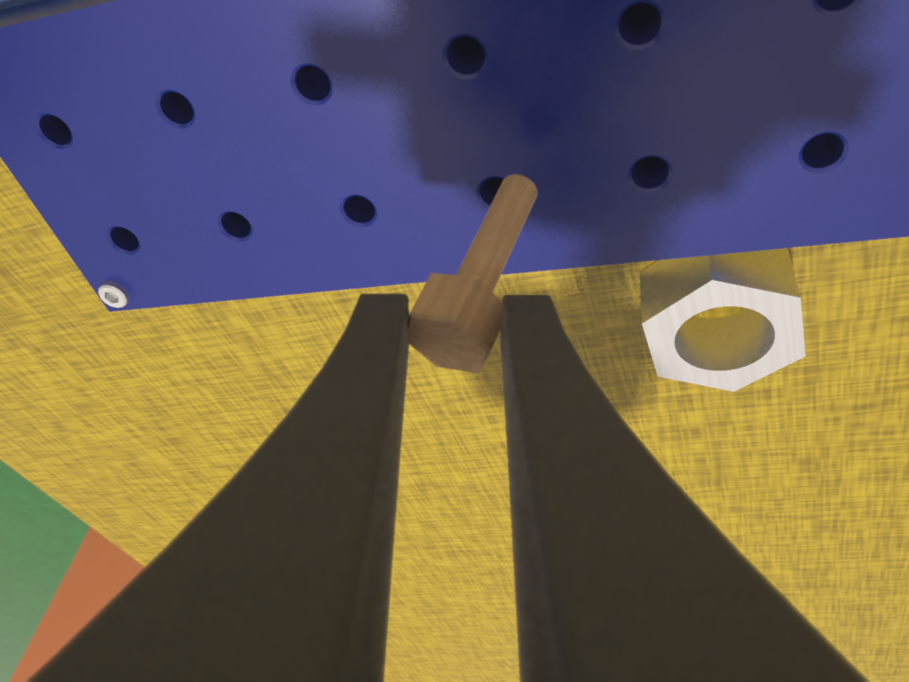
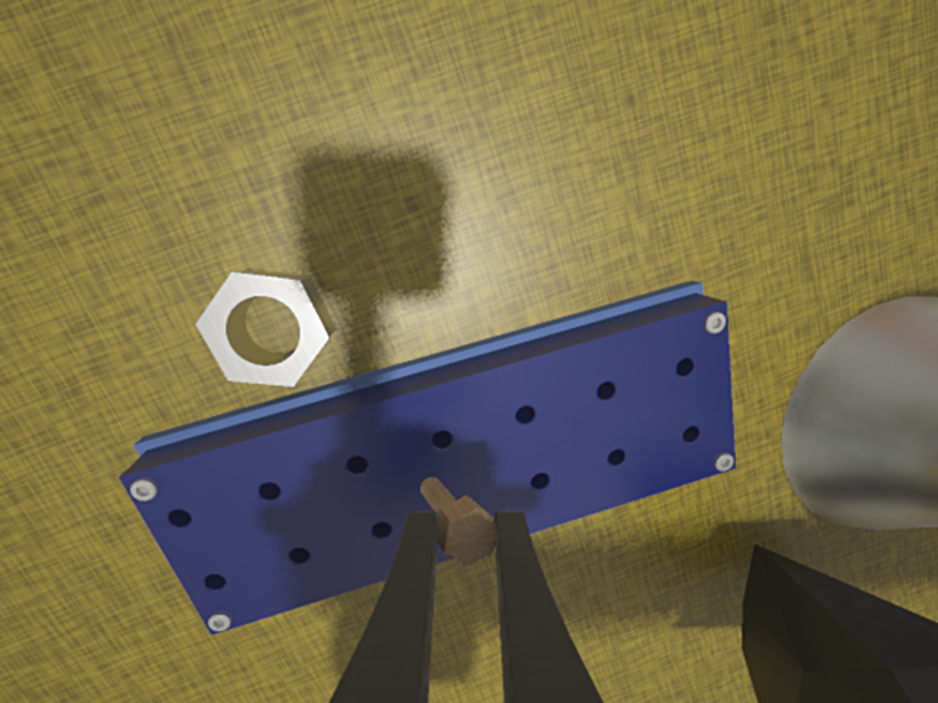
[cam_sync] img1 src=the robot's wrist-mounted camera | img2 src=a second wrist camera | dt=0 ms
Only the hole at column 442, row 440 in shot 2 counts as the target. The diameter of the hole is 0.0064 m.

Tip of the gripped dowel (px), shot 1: (519, 189)
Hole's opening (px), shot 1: (496, 193)
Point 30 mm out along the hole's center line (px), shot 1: (473, 294)
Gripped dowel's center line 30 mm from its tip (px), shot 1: (453, 326)
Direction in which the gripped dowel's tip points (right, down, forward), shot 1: [0.37, -0.77, 0.52]
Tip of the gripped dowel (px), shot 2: (430, 487)
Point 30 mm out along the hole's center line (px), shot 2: (454, 496)
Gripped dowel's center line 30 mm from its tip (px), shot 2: (466, 532)
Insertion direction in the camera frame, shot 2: [-0.15, -0.29, 0.94]
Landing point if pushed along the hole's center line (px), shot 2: (427, 465)
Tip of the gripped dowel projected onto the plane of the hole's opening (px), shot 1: (525, 154)
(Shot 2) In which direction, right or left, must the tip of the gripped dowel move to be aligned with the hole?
Right
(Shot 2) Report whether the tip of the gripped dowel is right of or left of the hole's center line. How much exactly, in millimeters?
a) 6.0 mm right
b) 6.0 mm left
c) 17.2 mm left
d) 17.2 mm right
b
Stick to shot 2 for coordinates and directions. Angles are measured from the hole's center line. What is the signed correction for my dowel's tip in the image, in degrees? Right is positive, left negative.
14°
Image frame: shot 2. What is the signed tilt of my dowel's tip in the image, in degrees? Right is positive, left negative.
-14°
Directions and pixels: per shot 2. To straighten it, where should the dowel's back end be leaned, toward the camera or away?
It should be leaned away from the camera.
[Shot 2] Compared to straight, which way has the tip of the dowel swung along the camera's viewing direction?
Away from the camera
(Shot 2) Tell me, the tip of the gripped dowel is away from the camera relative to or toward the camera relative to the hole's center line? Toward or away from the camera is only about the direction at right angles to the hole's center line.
Away
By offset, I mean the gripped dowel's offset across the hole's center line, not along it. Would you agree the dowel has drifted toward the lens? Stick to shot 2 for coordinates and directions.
No
